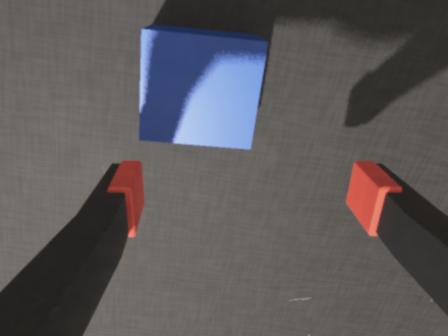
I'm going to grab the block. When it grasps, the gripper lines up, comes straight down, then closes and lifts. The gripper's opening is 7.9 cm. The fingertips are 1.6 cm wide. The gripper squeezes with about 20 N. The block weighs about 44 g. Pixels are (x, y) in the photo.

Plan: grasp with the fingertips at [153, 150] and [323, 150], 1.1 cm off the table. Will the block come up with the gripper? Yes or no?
No
